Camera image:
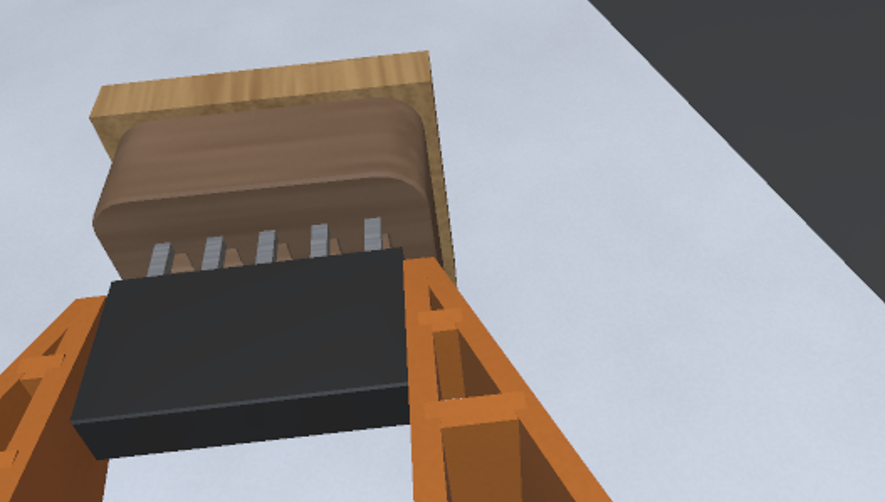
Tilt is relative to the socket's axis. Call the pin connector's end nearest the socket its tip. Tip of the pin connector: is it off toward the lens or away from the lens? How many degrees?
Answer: Away from the lens, 3°
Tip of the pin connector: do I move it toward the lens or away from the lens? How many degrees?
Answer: Toward the lens, 3°
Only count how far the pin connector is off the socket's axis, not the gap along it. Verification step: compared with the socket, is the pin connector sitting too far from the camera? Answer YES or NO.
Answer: NO
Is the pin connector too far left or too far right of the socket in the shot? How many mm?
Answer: Left, 1.6 mm
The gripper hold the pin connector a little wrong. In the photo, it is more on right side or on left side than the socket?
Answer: Left side
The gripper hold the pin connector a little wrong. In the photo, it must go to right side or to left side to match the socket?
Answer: Right side
